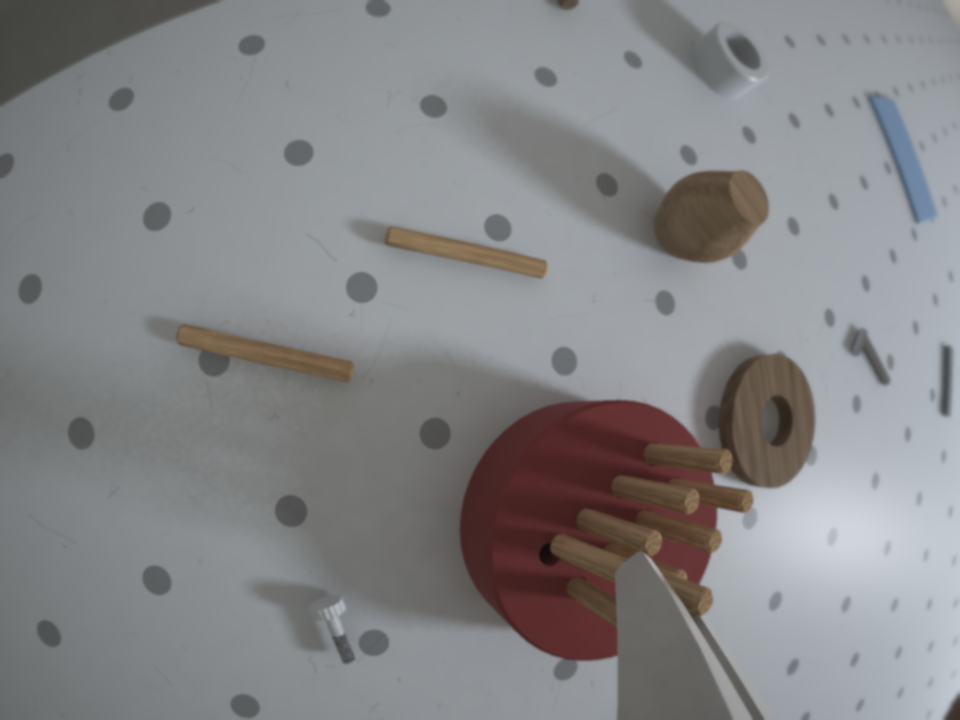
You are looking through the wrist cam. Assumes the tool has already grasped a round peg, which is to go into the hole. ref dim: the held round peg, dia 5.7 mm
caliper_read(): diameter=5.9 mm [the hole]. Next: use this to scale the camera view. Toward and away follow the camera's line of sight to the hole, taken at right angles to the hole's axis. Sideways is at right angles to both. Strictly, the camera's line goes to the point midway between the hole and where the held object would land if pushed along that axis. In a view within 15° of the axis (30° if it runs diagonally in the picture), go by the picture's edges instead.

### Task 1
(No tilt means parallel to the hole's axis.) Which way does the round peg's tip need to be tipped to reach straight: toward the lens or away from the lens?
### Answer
Away from the lens, by 7°.

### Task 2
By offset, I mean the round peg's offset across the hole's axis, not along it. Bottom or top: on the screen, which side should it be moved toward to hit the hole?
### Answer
bottom

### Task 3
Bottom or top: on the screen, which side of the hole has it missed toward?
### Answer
top

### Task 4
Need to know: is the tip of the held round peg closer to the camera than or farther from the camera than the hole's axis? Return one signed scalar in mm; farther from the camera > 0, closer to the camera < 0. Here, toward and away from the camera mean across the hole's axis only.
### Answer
+0.4

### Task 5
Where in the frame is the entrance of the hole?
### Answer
[550, 554]

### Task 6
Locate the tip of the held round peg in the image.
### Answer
[558, 544]

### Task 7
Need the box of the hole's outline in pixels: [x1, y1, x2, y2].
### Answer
[539, 543, 560, 565]

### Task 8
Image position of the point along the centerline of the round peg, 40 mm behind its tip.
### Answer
[673, 591]

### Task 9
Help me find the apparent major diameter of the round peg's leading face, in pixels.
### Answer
16 px

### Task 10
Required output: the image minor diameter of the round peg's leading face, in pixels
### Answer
13 px

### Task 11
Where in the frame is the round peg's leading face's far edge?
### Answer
[563, 547]

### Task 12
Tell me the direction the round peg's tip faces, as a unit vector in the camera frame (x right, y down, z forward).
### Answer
[-0.43, 0.05, 0.90]

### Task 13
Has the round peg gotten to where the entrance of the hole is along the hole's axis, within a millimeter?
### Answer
yes

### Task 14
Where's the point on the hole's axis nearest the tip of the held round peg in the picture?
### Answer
[551, 554]

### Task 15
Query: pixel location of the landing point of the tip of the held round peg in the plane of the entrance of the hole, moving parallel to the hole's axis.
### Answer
[557, 544]

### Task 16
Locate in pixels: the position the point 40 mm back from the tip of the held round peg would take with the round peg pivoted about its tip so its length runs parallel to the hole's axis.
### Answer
[653, 591]
